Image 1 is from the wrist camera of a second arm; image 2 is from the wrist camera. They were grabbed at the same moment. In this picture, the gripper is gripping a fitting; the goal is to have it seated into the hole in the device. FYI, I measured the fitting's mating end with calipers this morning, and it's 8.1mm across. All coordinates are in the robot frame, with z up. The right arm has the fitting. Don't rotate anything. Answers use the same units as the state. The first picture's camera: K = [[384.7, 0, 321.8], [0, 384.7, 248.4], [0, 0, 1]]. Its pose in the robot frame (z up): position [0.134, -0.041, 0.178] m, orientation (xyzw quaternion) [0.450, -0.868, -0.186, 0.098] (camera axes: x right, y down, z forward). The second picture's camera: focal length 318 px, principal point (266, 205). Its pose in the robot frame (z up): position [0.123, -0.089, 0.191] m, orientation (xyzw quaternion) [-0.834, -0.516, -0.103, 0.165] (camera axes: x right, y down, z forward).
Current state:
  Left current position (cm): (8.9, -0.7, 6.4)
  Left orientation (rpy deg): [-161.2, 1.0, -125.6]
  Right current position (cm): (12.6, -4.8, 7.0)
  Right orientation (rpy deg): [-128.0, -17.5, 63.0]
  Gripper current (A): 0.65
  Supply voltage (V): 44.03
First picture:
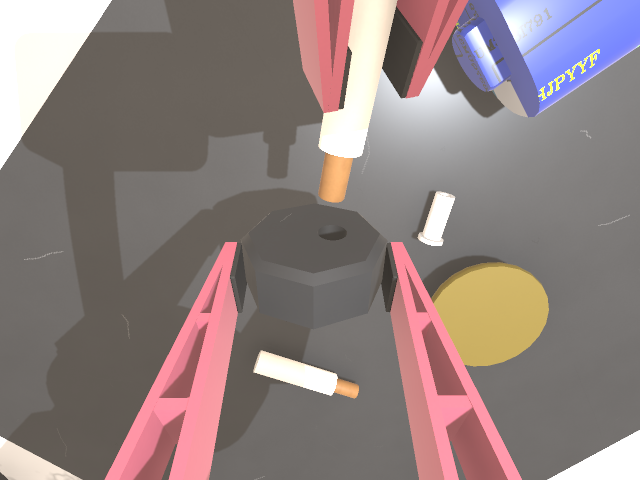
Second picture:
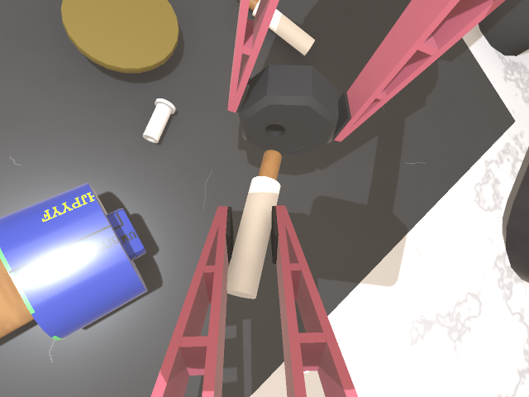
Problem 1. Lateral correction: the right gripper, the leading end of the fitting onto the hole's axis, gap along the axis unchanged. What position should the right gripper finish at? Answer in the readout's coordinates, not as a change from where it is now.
(12.5, -4.8, 7.2)
